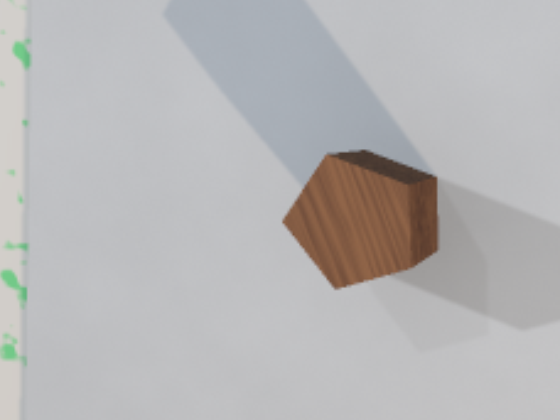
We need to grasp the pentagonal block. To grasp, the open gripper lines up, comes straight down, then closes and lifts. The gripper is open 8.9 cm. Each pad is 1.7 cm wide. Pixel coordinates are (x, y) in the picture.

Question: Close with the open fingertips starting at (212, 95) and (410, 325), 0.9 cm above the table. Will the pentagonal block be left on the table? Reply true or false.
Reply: false
